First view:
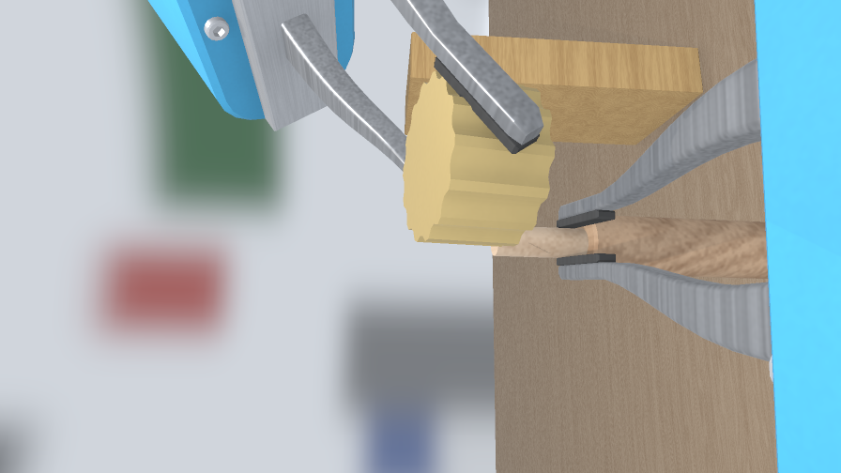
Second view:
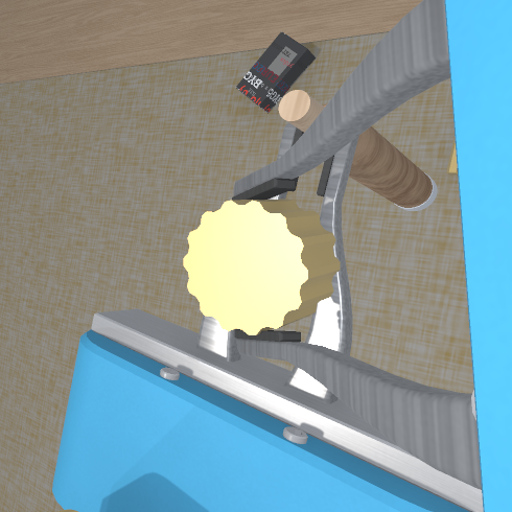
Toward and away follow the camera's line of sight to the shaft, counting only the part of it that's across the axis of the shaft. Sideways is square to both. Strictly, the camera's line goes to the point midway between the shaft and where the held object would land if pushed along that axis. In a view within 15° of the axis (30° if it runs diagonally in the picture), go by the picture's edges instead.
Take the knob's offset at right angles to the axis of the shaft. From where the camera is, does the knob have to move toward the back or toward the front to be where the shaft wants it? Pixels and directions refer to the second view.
back

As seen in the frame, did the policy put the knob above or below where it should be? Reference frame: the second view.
Below

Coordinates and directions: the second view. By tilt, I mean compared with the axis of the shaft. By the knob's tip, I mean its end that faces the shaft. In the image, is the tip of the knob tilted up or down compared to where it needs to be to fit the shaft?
up

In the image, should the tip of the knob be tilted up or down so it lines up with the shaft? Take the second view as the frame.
down
